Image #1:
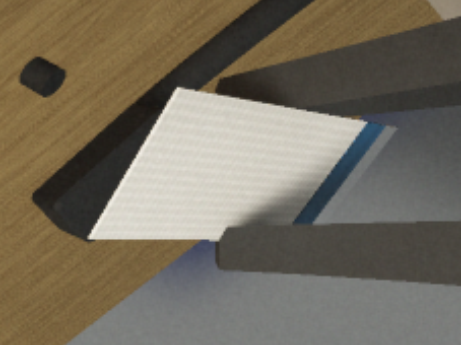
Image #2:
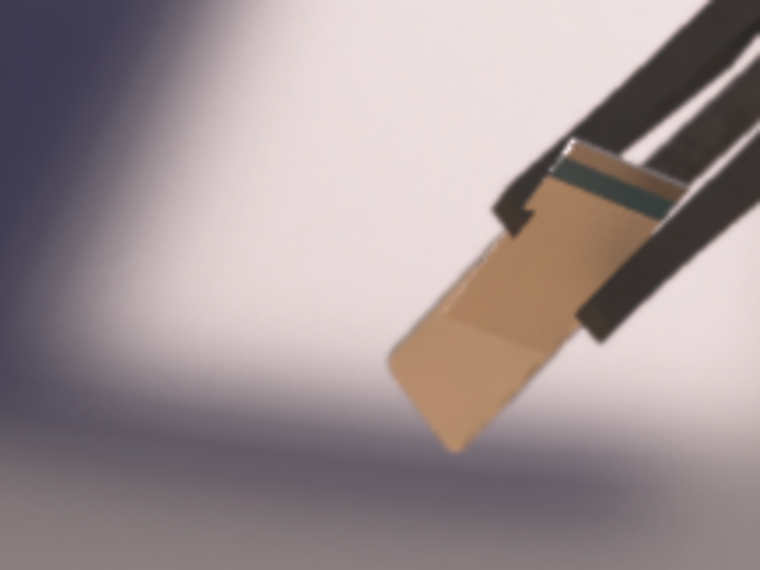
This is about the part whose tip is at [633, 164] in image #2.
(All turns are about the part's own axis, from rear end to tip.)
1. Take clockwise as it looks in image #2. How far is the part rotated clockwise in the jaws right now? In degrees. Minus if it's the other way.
-31
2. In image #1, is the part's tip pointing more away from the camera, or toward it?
Away
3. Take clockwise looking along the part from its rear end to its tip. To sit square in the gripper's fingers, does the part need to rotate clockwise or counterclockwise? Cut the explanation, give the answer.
Counterclockwise
